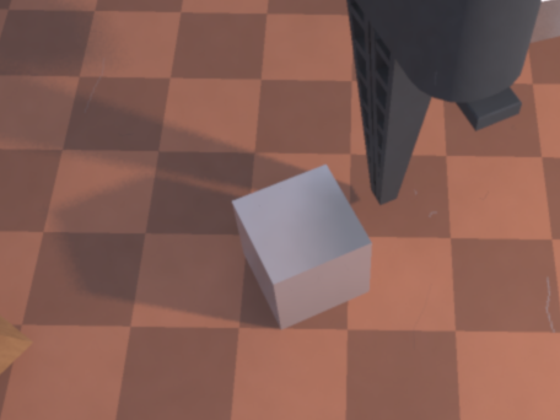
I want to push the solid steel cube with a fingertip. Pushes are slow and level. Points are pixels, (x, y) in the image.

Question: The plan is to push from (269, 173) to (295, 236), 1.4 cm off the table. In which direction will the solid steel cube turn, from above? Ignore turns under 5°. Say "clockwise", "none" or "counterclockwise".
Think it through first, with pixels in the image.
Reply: In the image, it goes mostly down.
The center of mass is at (303, 248). Projected to the push's height, it's at (304, 257).
The push's line passes through the center of mass.
Pushing down, through the center of mass, slides it with almost no turn.
Answer: none
